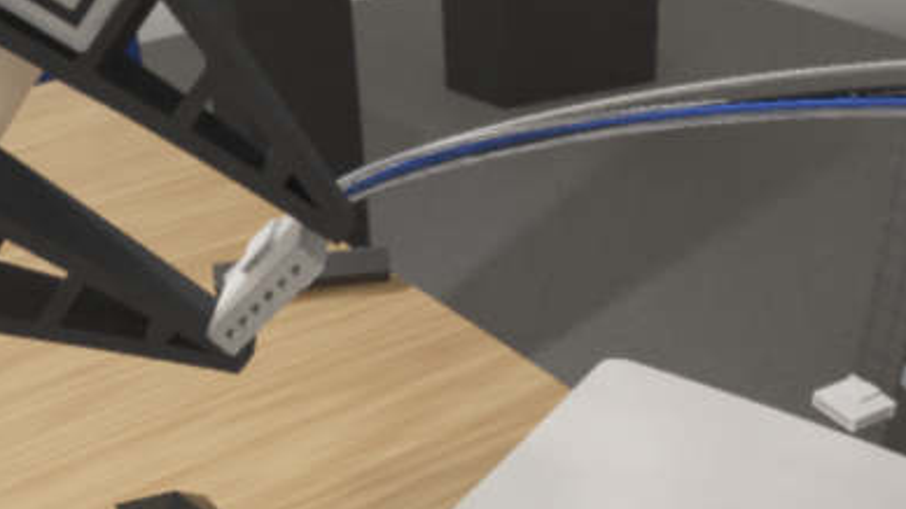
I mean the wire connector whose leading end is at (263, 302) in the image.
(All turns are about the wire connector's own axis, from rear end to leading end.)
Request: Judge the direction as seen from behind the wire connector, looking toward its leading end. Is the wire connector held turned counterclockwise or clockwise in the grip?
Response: Counterclockwise
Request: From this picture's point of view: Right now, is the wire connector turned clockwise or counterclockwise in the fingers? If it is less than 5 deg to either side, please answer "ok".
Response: Clockwise
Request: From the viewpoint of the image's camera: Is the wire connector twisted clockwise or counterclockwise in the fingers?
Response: Clockwise
